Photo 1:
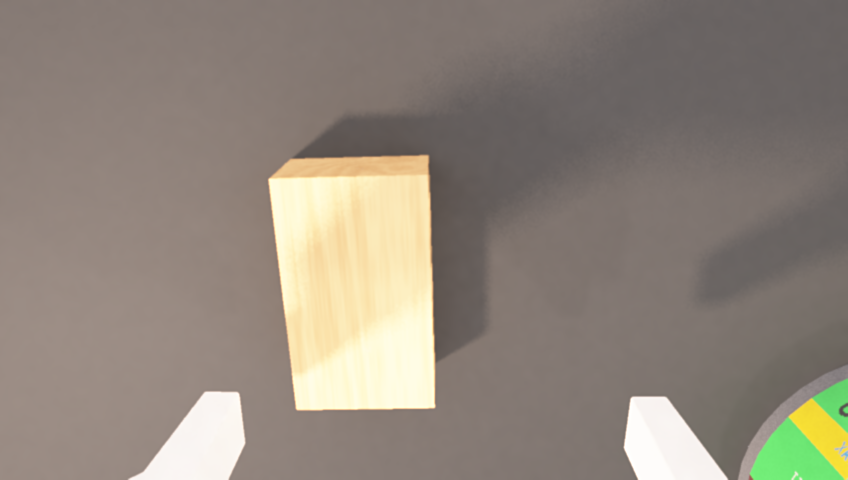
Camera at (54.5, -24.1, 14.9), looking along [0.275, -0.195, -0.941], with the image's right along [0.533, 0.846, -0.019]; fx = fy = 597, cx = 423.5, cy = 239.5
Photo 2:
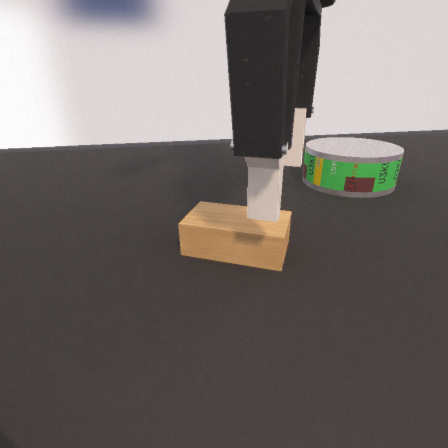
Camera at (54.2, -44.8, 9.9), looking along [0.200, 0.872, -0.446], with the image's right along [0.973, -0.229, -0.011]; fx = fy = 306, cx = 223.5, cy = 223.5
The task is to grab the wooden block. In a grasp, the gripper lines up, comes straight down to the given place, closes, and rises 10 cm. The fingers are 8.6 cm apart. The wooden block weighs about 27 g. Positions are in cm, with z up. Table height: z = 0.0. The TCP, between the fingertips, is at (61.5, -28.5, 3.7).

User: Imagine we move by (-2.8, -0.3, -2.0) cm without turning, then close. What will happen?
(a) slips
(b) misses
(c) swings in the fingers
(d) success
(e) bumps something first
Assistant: d
